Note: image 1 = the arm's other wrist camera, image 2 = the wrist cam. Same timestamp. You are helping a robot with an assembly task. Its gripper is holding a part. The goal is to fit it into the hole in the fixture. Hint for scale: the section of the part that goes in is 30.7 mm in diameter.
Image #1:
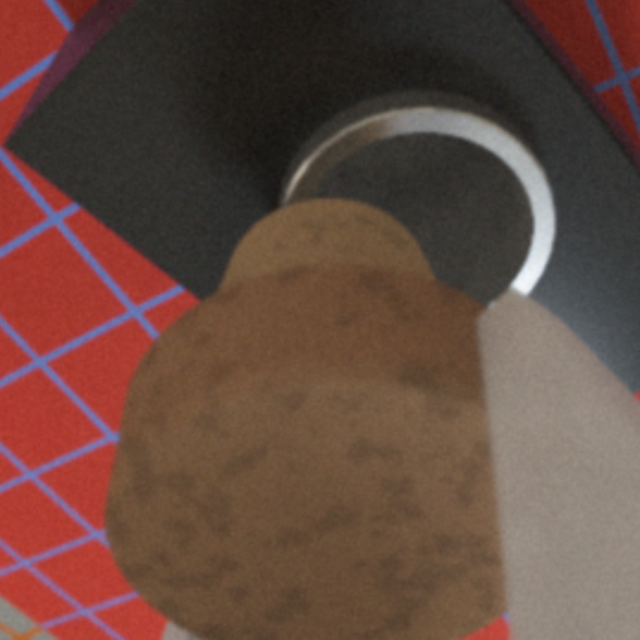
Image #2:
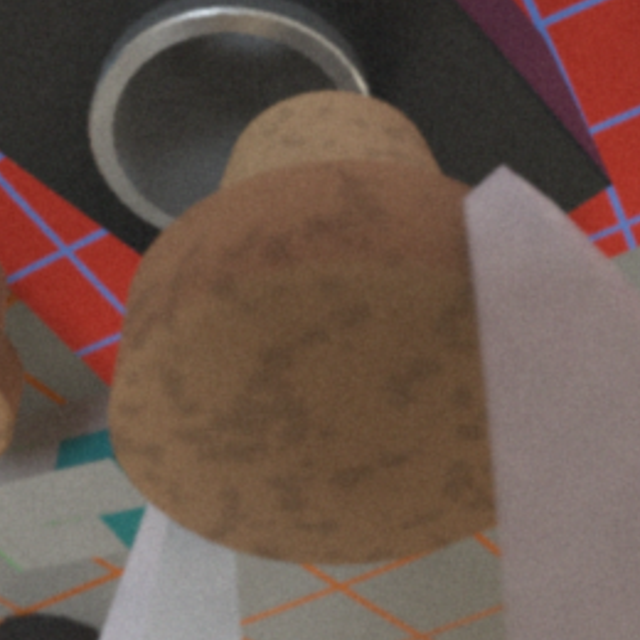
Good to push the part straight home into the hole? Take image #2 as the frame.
No. Move the part 12.3 mm left and 0.8 mm farther from the camera. Then slide it straight in.
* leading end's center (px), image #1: [327, 285]
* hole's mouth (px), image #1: [419, 237]
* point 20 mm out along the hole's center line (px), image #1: [437, 332]
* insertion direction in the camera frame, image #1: [0.01, -0.68, 0.73]
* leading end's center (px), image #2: [330, 178]
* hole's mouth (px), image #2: [231, 138]
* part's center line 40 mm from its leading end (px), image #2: [347, 442]
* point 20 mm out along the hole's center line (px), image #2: [224, 237]
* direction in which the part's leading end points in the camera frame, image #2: [0.01, -0.68, 0.74]
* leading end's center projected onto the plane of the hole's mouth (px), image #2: [326, 133]
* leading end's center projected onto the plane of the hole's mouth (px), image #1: [325, 241]
